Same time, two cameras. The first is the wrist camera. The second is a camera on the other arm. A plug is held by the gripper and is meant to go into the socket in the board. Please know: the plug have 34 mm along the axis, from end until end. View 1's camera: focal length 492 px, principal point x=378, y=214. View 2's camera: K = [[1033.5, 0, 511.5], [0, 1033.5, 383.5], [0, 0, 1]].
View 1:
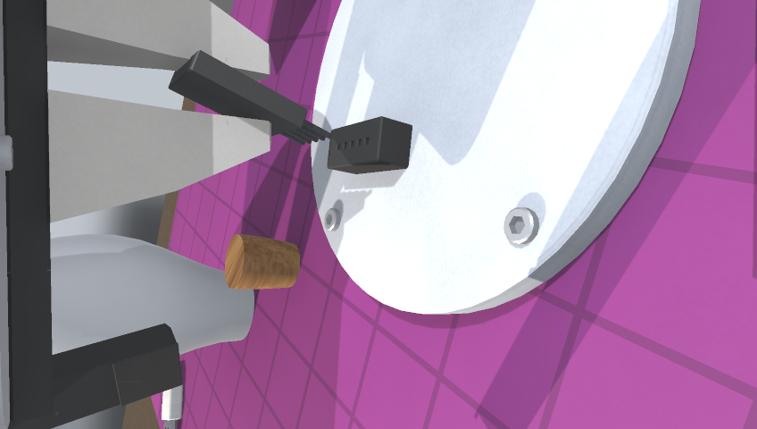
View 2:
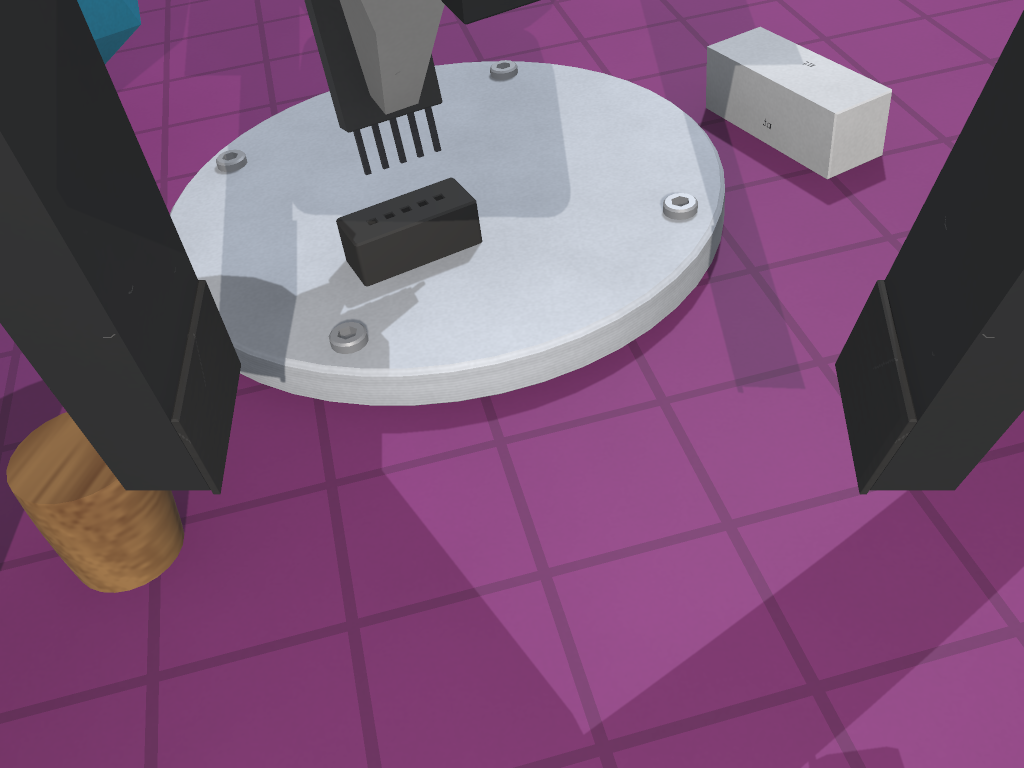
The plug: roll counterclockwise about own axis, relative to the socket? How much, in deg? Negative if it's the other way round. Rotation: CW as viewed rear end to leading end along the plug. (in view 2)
0
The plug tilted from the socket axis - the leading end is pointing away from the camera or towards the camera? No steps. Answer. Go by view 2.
towards
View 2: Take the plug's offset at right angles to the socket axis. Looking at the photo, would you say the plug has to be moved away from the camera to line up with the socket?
Yes
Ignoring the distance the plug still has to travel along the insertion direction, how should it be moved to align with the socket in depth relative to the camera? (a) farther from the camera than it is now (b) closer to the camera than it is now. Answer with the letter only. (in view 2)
a
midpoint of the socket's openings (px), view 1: x=351, y=144
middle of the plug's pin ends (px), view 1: x=317, y=140
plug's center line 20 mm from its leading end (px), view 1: x=244, y=102
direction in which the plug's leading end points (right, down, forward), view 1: [0.76, 0.34, 0.55]
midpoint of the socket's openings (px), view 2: x=405, y=209
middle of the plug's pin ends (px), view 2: x=403, y=162
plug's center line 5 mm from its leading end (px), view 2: x=396, y=135
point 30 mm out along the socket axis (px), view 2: x=375, y=61
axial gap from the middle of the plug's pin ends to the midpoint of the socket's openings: 10.5 mm
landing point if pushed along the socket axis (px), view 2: x=413, y=210
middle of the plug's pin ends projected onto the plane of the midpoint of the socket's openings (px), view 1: x=353, y=148
